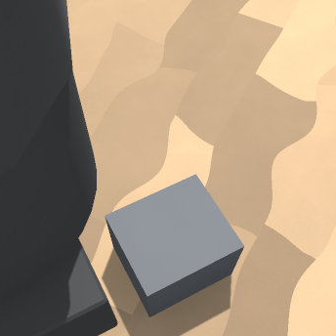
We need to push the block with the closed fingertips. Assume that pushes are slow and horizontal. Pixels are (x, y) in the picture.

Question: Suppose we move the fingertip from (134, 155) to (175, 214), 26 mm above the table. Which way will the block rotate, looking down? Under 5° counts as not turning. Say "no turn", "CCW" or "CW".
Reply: CW
